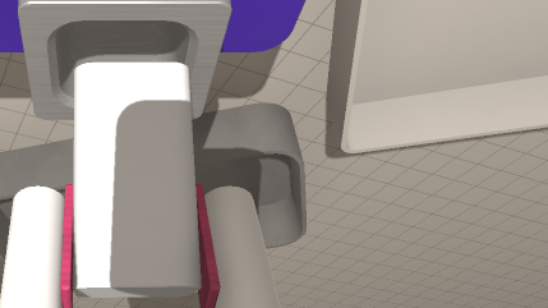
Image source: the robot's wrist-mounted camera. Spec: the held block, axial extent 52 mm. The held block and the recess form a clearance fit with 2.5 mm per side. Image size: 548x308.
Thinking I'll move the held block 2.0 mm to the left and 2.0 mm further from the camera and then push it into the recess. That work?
No. That move goes the wrong way. Swing the held block's tail end 12 deg nearer to the camera, pivoting on its tip. Move the held block 2.0 mm to the left and 2.0 mm nearer to the camera. Then slide it straight in.

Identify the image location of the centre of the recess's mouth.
(121, 69)

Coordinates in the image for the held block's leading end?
(129, 86)

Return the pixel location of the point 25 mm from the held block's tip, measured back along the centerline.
(131, 180)

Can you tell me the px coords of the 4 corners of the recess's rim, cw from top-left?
(53, 26), (194, 26), (177, 105), (60, 105)

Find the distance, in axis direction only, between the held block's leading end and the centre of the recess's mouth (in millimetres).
3.7 mm

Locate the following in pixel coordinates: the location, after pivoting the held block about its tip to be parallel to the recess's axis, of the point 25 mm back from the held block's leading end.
(132, 173)

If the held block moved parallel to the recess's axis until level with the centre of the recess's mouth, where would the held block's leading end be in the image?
(128, 74)

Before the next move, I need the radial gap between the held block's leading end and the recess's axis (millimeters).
2.8 mm

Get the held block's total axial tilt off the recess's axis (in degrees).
12 deg
